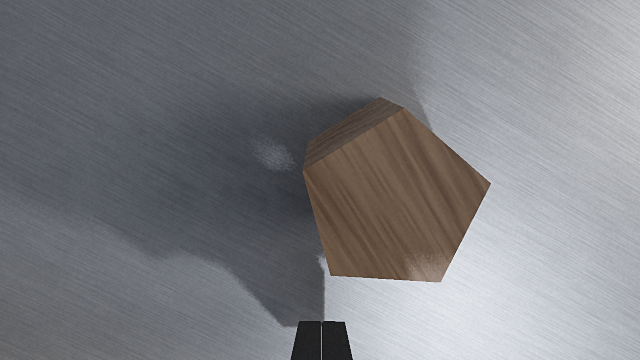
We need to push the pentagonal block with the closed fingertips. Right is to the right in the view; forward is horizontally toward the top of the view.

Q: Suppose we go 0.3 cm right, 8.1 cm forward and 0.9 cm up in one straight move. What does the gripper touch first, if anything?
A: The pentagonal block
